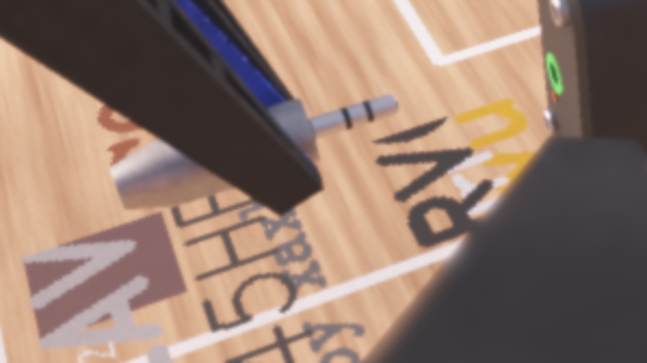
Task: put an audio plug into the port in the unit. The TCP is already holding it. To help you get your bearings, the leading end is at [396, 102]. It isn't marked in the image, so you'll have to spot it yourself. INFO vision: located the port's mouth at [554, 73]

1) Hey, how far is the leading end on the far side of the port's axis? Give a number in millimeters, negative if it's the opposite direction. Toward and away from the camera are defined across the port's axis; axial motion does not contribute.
-2.7
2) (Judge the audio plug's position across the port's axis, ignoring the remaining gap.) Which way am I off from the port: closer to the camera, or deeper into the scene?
Closer to the camera.
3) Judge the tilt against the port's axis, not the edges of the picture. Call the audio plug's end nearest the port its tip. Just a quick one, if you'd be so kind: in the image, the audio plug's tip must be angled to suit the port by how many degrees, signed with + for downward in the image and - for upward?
+2°
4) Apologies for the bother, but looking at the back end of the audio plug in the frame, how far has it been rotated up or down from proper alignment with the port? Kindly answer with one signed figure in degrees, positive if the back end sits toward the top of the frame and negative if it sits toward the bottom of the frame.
-2°
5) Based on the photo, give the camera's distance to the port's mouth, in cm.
21.7 cm
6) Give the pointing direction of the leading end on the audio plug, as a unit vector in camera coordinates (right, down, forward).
[0.91, -0.31, 0.28]
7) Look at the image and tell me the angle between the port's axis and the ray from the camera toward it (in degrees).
77°
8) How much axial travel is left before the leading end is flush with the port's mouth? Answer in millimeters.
26.2 mm
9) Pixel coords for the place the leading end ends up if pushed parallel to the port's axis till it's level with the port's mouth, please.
[554, 59]
